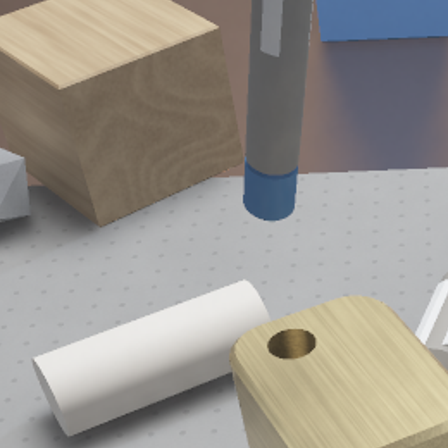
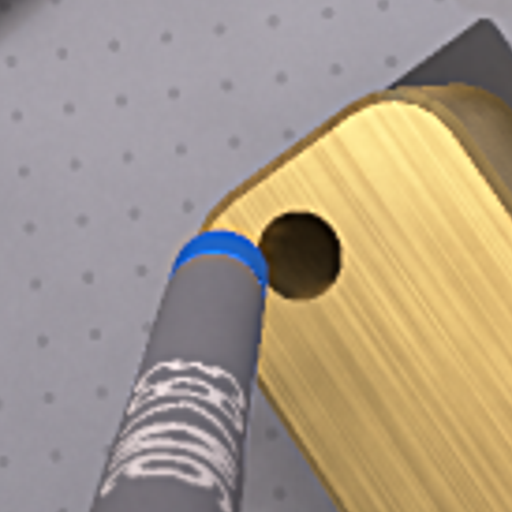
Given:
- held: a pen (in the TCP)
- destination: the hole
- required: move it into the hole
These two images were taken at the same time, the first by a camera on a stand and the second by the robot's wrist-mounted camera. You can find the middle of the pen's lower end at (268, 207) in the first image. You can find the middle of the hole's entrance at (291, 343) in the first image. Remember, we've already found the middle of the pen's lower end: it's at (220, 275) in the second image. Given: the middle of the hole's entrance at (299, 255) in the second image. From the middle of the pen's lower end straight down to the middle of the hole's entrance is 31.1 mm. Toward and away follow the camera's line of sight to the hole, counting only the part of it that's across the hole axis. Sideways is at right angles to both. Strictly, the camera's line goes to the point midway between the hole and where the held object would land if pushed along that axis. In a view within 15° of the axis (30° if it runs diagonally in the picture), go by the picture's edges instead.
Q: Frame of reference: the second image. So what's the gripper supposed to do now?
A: Tilt the pen's tail end 11° toward the top of the picture and 10° further from the camera, pivoting on its leading end. Shift the pen 0.0011 m toward the bottom of the picture. Then push it straight in.
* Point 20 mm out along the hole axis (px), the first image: (277, 261)
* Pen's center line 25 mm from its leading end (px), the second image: (205, 343)
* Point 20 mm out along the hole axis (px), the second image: (252, 274)
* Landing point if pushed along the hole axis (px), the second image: (297, 246)
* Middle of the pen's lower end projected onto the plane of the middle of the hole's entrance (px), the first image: (291, 340)
